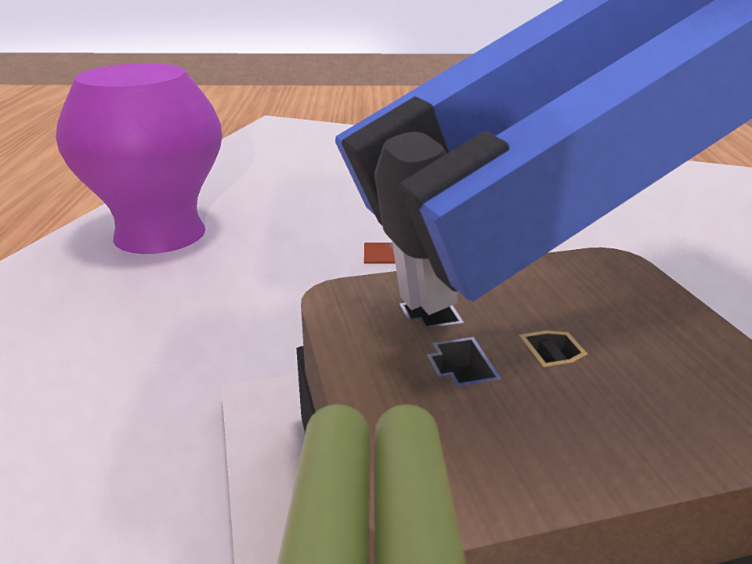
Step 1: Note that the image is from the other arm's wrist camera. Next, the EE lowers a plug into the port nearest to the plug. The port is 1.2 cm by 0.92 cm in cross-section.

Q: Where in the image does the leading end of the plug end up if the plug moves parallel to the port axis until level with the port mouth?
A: (428, 308)
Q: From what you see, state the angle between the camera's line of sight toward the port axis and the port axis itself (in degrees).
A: 58
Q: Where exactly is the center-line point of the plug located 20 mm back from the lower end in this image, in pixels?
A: (420, 212)
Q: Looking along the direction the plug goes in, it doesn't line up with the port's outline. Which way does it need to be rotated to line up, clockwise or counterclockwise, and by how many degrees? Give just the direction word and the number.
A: clockwise 10
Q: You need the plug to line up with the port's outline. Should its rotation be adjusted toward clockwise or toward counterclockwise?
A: It should be adjusted toward clockwise.
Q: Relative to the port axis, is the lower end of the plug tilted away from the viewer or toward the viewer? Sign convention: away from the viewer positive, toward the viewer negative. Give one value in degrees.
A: 8
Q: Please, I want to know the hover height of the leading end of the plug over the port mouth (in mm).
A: 3.4
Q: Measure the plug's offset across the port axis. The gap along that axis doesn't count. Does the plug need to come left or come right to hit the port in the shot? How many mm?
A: Right, 0.9 mm
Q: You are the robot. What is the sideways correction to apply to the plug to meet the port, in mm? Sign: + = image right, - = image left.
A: +0.9 mm
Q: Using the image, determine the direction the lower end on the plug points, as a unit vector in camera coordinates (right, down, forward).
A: [0.14, 0.79, 0.60]
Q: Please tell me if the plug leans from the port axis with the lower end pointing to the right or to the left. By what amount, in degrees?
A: 7° right
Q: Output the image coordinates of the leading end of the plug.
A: (429, 294)
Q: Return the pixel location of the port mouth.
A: (433, 308)
